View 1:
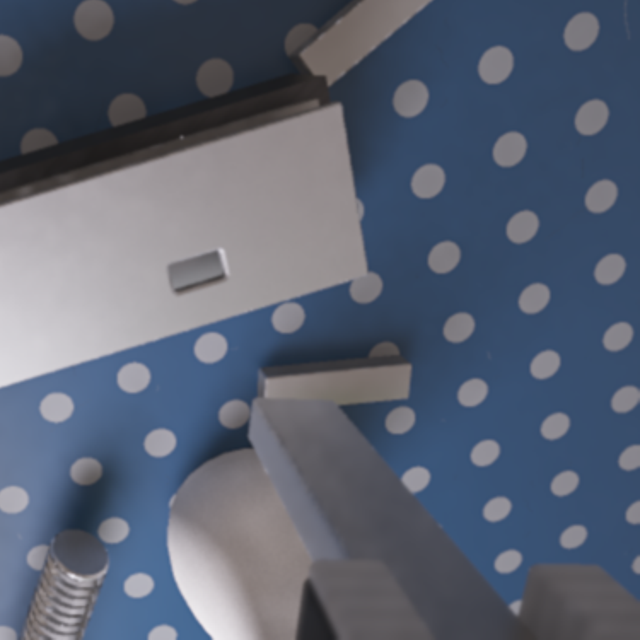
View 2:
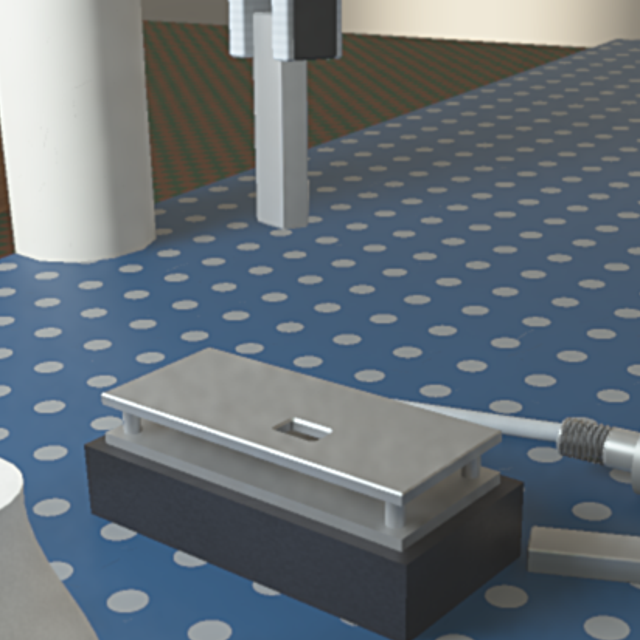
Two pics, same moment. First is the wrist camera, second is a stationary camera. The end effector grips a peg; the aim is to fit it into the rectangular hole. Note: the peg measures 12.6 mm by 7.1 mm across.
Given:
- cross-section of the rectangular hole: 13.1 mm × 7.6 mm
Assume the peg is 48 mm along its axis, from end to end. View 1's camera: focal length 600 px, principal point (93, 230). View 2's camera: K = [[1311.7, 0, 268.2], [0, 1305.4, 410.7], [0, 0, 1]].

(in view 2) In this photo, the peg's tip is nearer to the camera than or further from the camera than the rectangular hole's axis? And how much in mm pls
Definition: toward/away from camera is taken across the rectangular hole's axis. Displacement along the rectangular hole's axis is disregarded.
2.3 mm nearer

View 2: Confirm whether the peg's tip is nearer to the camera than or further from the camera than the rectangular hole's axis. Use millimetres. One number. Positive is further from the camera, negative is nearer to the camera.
-2.3

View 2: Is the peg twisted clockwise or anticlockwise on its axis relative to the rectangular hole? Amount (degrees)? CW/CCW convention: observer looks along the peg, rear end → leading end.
19° clockwise

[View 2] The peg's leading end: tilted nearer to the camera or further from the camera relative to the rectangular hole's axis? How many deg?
5° nearer

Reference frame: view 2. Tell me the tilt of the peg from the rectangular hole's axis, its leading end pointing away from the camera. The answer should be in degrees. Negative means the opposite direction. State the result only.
-5

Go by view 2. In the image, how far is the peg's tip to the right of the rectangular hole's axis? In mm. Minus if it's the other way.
-3.2

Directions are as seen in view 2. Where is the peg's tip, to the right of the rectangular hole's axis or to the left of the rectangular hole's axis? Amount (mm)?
3.2 mm left

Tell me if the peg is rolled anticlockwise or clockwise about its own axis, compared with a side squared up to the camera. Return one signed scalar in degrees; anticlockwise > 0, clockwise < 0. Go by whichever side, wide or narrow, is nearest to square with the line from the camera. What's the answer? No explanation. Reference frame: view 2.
31

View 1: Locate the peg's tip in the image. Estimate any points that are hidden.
(290, 418)

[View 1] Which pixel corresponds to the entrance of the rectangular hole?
(197, 272)

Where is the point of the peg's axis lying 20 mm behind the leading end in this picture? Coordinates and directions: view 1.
(348, 505)

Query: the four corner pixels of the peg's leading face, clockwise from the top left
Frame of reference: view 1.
(255, 399), (330, 401), (325, 437), (250, 435)

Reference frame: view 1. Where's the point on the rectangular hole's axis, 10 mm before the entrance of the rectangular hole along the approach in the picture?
(209, 287)

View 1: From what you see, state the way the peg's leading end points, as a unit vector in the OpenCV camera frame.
[-0.03, -0.21, 0.98]

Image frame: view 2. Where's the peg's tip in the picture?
(282, 224)

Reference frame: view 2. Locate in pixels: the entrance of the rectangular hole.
(302, 429)

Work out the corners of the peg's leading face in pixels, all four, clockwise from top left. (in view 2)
(259, 222), (281, 219), (306, 226), (284, 229)

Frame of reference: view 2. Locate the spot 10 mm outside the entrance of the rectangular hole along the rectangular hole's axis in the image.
(301, 393)

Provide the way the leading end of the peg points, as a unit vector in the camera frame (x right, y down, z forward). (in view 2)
[0.02, 0.95, 0.33]

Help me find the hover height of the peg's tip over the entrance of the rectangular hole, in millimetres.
54.8

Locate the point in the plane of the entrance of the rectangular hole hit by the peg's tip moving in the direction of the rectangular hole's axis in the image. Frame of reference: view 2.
(289, 433)

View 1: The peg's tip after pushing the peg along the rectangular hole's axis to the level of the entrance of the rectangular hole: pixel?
(197, 287)

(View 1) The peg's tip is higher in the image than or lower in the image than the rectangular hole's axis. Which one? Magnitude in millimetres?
3.9 mm lower

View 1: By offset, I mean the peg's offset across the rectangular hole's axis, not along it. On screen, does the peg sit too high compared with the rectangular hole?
No
